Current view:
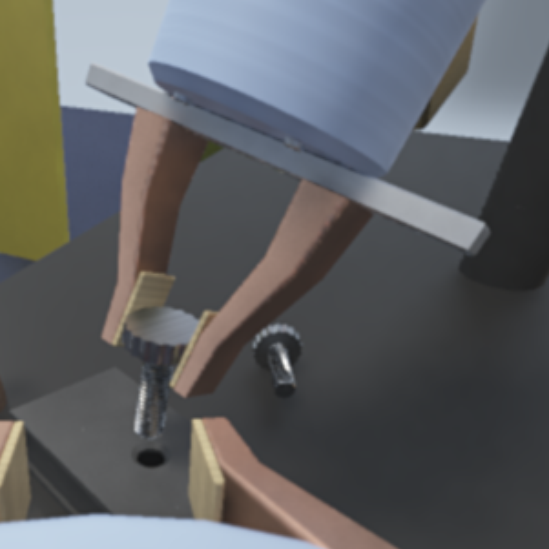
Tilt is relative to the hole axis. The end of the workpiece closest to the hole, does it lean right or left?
It leans left.

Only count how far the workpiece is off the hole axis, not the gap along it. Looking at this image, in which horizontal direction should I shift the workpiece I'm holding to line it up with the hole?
To the right.
